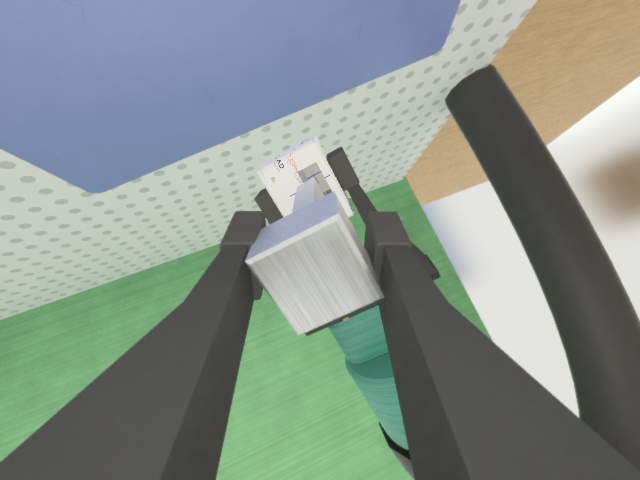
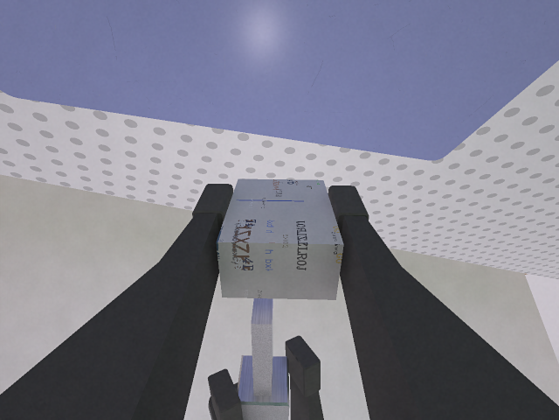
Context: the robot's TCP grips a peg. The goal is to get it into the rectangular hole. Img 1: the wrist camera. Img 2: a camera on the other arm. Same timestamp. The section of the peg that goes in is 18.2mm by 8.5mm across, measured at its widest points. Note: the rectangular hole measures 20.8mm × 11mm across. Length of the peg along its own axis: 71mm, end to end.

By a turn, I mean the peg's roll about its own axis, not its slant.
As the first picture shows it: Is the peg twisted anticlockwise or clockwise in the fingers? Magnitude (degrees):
29° anticlockwise

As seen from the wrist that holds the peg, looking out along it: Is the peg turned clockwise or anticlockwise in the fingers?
anticlockwise
